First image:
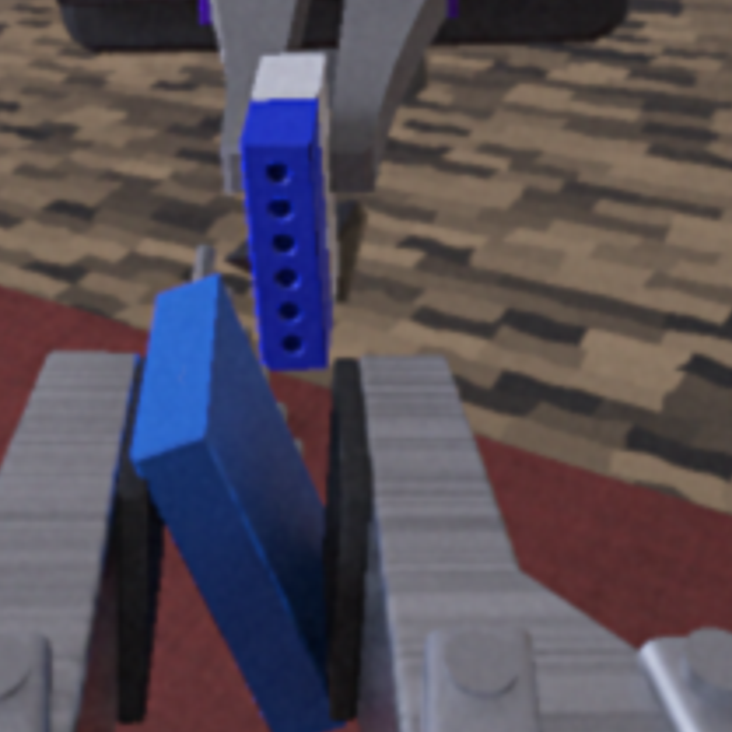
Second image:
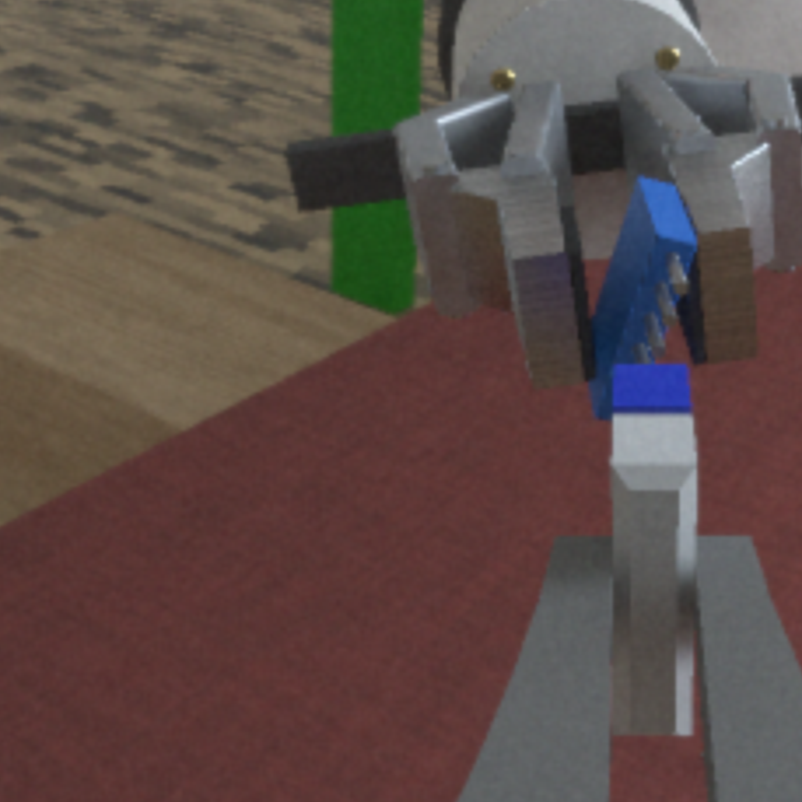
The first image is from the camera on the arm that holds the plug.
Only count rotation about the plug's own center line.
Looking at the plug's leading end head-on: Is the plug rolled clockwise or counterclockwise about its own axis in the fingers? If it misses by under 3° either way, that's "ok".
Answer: Clockwise
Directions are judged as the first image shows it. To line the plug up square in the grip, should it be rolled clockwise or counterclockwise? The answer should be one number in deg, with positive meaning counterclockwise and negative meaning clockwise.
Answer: -22.9
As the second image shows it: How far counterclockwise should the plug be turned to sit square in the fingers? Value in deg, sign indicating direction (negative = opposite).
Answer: 22.9
